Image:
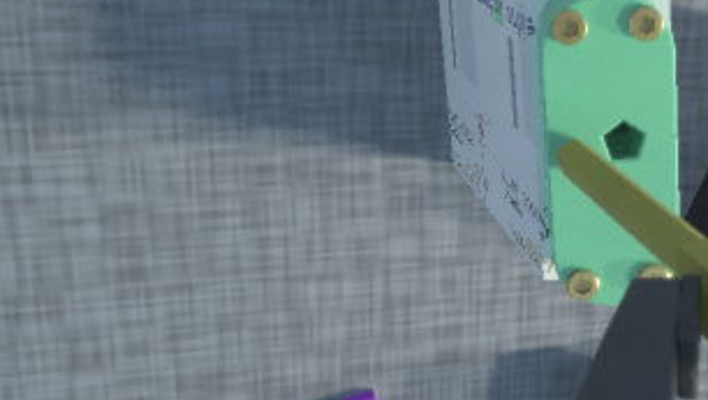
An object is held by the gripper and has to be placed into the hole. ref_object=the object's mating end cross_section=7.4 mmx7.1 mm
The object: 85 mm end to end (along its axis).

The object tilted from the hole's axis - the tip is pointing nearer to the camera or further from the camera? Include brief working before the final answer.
Tip at (573, 156)
50 mm back along its center line: (683, 248)
If it were straight, that would be at (594, 255)
The difference has a component of 22.4 px further from the camera
At about 6.04 px/mm, that's 22.4 / 6.04 = 3.7 mm
Its rear end leans asin(3.7 / 50) = 4° that way, so its tip points nearer to the camera
Answer: nearer
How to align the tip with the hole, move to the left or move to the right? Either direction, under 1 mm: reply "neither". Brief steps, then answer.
Tip at (573, 156), hole at (623, 142)
Gap along the axis ≈ 1.1 mm
Pushed straight in, it lands at (573, 154)
Its miss has a component of 52.1 px to the left
Scale that way ≈ 5.3 px/mm
Offset = 52.1 / 5.3 = 9.8 mm
Answer: right
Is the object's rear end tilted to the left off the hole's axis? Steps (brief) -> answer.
Tip at (573, 156)
50 mm back along its center line: (683, 248)
If it were straight, that would be at (594, 255)
The difference has a component of 87.9 px to the right
At about 6.56 px/mm, that's 87.9 / 6.56 = 13.4 mm
Its rear end leans asin(13.4 / 50) = 16° that way, so its tip points to the left
Answer: no
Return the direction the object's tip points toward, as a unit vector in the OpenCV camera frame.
[-0.41, -0.33, 0.85]
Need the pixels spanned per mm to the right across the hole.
5.3
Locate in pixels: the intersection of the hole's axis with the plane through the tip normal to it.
(624, 144)
